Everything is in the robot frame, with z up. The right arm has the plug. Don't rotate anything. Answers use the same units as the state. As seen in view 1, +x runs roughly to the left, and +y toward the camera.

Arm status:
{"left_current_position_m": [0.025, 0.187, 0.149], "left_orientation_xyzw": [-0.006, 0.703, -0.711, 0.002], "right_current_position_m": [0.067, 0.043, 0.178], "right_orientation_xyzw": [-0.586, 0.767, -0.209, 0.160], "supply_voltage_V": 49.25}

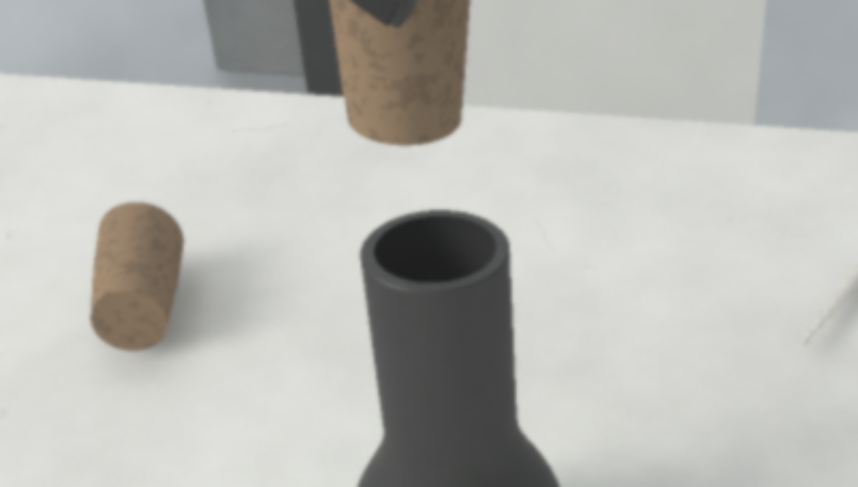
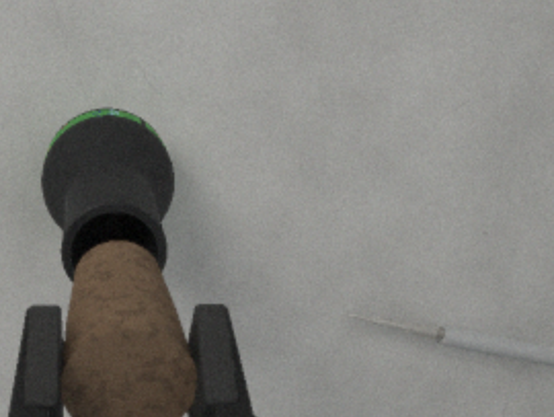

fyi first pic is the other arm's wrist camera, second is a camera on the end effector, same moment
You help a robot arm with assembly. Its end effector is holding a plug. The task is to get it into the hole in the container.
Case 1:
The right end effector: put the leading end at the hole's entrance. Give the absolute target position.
[0.064, 0.044, 0.152]
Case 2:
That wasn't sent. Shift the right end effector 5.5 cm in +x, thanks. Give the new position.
[0.122, 0.043, 0.178]
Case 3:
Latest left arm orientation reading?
[-0.006, 0.703, -0.711, 0.002]
